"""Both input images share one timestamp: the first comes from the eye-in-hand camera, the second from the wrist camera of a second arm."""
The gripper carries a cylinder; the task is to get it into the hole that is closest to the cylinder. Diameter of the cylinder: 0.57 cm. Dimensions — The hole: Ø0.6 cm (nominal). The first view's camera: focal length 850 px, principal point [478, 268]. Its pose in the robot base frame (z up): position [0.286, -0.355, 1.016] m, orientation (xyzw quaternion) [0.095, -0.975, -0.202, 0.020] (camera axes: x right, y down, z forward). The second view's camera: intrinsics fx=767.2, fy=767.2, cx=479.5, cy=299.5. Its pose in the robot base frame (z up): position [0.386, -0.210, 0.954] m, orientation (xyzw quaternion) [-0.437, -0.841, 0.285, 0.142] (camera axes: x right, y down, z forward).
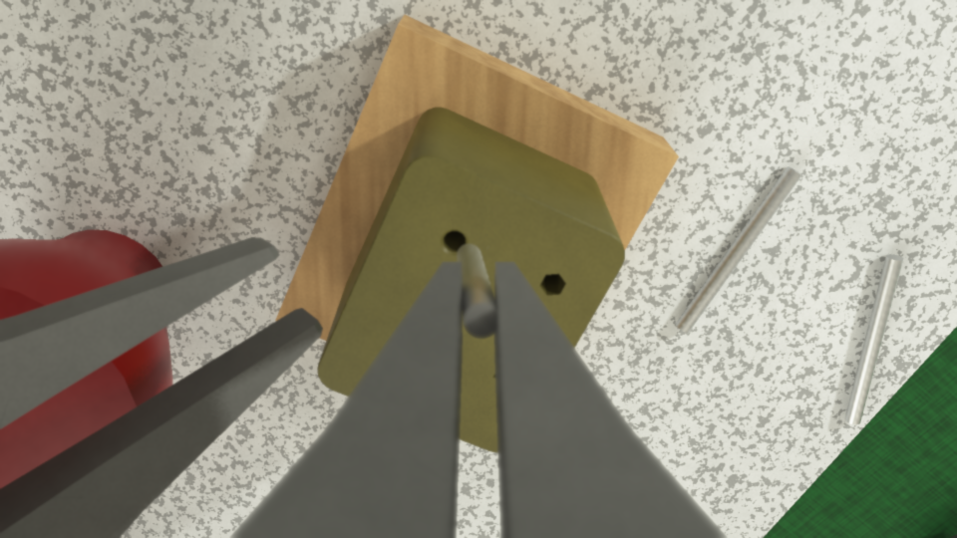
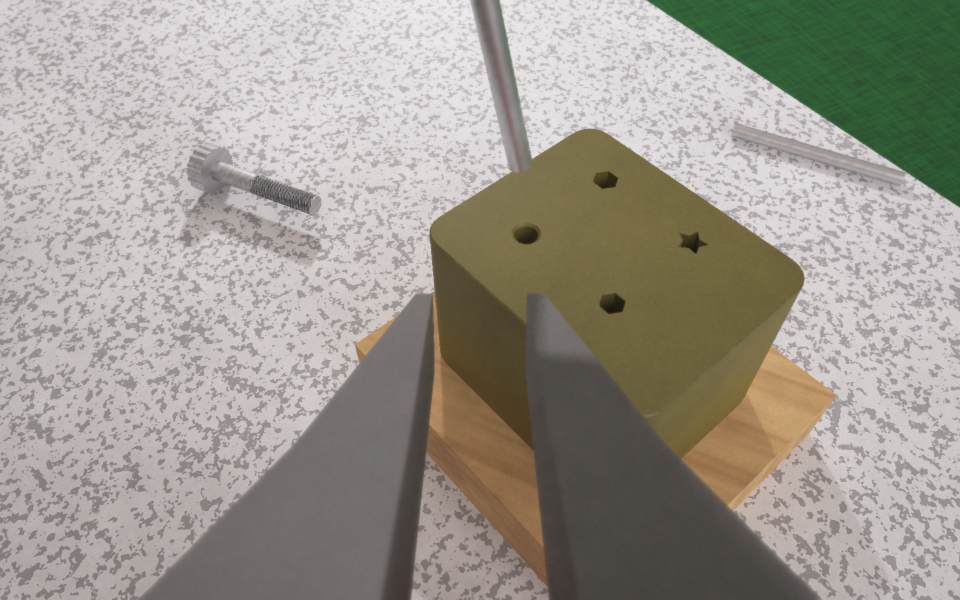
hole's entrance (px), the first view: [454, 242]
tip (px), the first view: [468, 255]
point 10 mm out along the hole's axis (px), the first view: [453, 257]
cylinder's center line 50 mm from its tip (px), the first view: [477, 297]
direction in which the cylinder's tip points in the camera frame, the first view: [-0.04, -0.16, 0.99]
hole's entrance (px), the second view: [526, 233]
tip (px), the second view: [520, 165]
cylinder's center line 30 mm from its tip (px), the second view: [494, 45]
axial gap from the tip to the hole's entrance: 17.9 mm
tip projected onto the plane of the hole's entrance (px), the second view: [518, 218]
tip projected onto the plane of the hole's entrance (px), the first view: [469, 228]
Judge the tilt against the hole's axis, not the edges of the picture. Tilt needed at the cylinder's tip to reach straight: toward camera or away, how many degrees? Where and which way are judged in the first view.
Toward, 14.1°
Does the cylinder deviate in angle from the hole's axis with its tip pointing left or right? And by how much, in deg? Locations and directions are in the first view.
left, 1.6°
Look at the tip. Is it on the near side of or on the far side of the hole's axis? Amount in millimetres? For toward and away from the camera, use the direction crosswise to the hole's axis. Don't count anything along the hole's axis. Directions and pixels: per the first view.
near side, 3.9 mm
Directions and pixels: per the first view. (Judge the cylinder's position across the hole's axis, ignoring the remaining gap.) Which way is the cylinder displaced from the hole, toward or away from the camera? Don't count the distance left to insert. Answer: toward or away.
toward
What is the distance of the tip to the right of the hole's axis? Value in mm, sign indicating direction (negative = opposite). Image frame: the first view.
+3.7
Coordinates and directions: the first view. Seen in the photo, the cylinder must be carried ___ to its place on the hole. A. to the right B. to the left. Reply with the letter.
B
